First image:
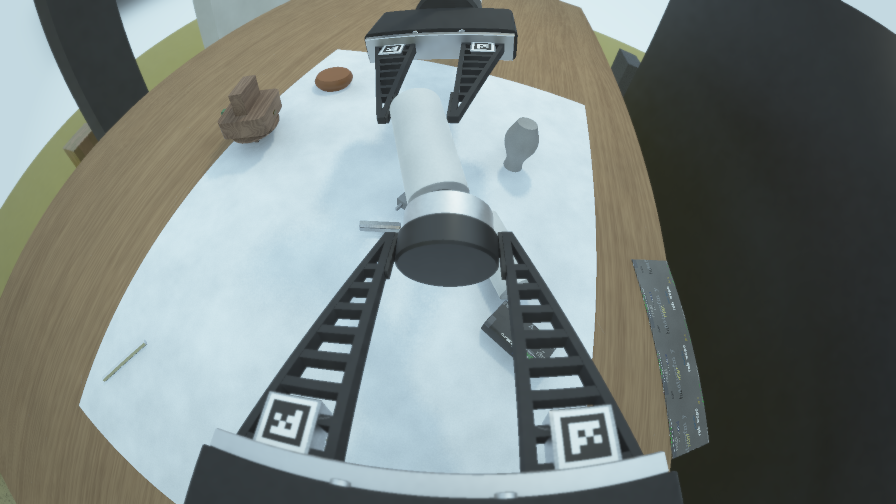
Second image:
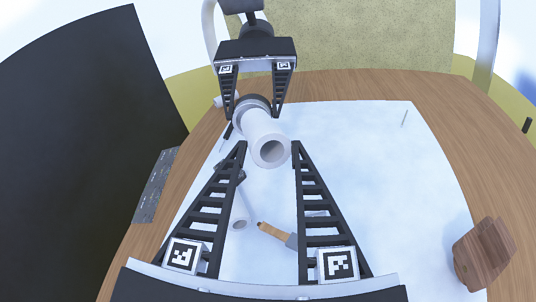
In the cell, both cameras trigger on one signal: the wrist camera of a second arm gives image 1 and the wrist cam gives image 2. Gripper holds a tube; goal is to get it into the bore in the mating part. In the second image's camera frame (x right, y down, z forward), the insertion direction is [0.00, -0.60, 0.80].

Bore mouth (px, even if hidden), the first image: (448, 217)
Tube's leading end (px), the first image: (438, 199)
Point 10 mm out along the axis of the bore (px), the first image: (449, 199)
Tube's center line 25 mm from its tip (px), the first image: (427, 155)
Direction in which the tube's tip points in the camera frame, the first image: [0.23, 0.92, -0.33]
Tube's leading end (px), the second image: (255, 122)
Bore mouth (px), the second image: (251, 121)
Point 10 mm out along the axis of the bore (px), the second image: (250, 126)
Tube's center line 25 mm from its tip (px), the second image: (260, 132)
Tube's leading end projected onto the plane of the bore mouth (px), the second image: (255, 118)
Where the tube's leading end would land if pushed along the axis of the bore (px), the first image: (437, 213)
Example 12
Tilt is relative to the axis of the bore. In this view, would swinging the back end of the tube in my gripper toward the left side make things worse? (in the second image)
No
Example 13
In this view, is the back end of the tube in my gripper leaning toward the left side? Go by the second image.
No
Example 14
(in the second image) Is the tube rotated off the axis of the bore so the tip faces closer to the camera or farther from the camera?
Farther
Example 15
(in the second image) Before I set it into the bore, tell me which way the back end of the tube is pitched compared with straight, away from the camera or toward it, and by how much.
Toward the camera by 11°
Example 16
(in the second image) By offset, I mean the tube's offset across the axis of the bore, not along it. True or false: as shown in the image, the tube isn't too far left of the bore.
True
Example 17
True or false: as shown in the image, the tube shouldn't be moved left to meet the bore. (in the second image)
False
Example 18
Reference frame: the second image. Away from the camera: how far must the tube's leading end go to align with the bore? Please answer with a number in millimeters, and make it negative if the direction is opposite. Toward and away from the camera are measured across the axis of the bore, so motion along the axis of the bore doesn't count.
3.8
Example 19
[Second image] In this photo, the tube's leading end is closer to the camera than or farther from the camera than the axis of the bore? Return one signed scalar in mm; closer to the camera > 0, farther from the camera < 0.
3.8
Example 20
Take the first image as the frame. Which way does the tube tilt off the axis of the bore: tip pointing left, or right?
Right
